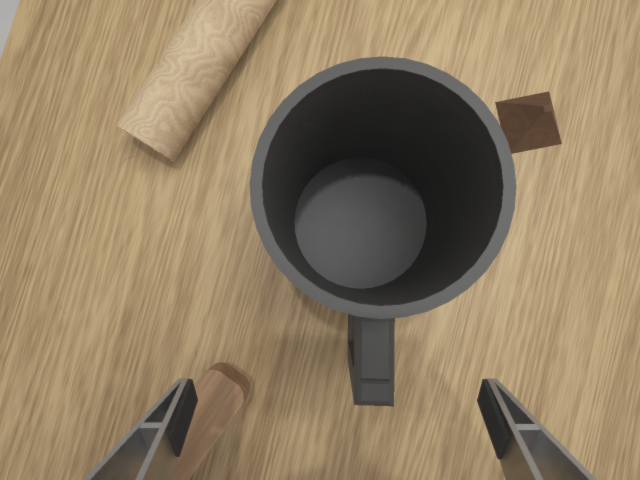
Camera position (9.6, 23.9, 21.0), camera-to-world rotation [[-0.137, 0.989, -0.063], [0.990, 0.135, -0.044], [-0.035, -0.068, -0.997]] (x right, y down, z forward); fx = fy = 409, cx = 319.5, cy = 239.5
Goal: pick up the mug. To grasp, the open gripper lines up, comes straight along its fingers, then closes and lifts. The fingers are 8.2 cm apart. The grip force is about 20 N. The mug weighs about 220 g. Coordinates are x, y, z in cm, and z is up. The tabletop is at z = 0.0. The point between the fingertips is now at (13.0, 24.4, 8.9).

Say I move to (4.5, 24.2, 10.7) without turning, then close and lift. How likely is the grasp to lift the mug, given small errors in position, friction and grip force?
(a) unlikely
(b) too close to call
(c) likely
a
